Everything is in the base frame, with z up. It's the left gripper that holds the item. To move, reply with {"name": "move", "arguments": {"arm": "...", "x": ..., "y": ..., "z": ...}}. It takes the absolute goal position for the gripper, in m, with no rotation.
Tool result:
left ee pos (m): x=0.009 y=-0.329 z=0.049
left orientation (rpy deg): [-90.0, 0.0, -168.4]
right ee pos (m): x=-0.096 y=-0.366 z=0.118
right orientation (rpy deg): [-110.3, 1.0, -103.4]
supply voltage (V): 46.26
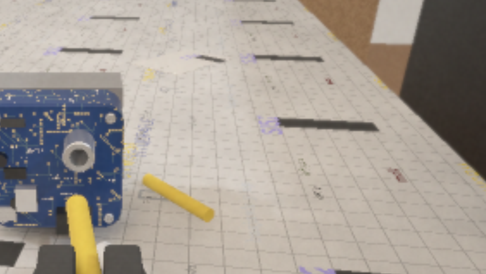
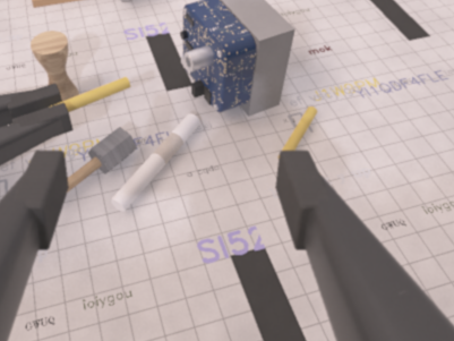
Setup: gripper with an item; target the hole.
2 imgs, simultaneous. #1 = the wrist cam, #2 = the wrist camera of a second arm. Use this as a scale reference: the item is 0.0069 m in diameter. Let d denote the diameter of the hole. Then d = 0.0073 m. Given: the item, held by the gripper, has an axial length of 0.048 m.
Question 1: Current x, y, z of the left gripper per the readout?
x=0.009 y=-0.329 z=0.049

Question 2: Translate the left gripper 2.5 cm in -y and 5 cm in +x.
{"name": "move", "arguments": {"arm": "left", "x": 0.059, "y": -0.354, "z": 0.049}}
